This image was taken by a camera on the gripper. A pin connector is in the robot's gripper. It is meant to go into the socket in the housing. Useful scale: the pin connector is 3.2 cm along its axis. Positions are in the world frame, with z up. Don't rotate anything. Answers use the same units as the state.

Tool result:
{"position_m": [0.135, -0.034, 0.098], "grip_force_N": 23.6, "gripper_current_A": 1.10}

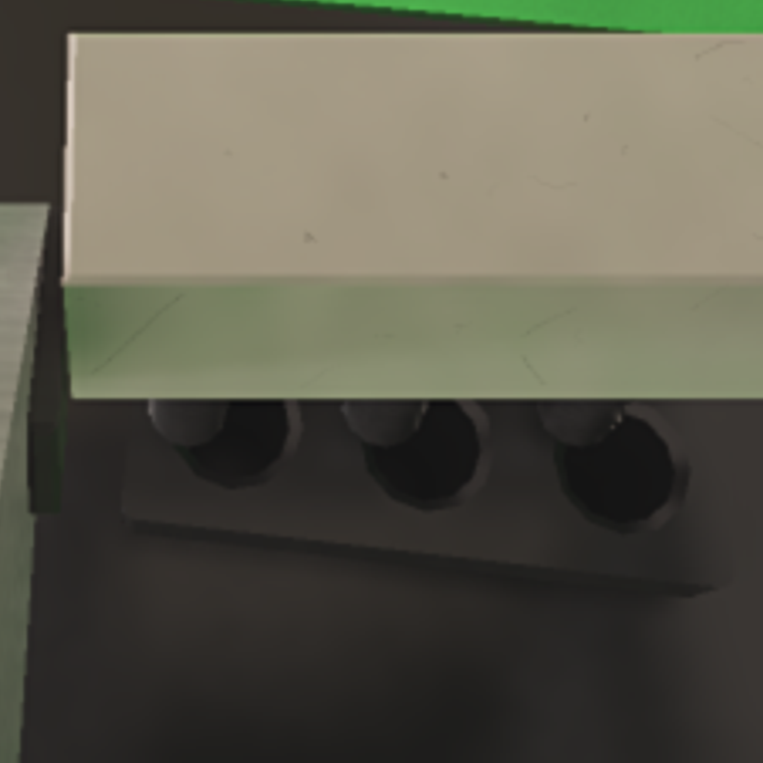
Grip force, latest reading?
23.6 N

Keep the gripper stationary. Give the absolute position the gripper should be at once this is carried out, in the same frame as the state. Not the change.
[0.135, -0.034, 0.098]
